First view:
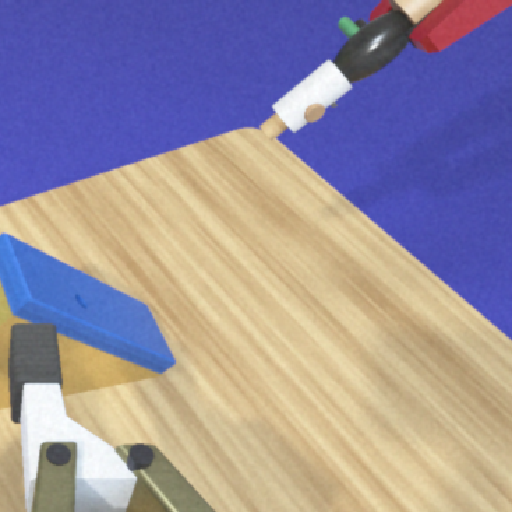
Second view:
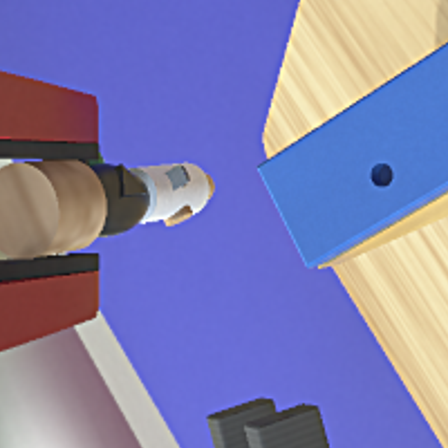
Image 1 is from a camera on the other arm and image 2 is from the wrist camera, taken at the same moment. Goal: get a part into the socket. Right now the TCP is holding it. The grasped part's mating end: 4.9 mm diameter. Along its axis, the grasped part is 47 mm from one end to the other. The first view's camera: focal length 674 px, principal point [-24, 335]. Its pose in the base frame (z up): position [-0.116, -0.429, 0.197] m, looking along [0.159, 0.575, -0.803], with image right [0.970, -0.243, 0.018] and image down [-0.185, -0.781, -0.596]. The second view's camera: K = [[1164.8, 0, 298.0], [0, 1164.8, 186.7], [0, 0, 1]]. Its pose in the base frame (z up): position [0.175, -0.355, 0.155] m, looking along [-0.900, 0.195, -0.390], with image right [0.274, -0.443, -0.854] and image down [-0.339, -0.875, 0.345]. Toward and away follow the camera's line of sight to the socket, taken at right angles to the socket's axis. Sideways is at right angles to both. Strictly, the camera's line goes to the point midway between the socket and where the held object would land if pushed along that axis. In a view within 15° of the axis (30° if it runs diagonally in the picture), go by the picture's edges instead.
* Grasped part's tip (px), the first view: [265, 133]
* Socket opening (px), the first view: [81, 301]
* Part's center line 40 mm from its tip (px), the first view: [423, 7]
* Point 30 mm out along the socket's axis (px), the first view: [158, 238]
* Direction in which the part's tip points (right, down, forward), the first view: [-0.65, 0.55, 0.53]
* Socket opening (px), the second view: [381, 175]
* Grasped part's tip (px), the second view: [203, 186]
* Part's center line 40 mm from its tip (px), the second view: [52, 206]
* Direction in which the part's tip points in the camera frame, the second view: [0.45, -0.07, 0.89]
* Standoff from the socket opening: 67.9 mm
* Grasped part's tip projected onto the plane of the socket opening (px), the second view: [366, 175]
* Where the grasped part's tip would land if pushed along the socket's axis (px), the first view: [72, 294]
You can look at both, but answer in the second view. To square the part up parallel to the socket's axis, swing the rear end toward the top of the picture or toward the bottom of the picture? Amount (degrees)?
Up, 2 degrees
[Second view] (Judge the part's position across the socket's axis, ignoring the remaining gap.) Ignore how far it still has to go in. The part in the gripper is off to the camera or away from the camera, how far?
Away from the camera, 3.6 mm.
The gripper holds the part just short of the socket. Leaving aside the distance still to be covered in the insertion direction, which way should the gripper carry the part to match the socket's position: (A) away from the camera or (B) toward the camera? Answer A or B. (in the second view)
B
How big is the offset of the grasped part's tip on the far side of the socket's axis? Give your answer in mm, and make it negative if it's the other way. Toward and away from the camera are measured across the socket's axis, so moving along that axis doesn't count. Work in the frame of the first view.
-1.4
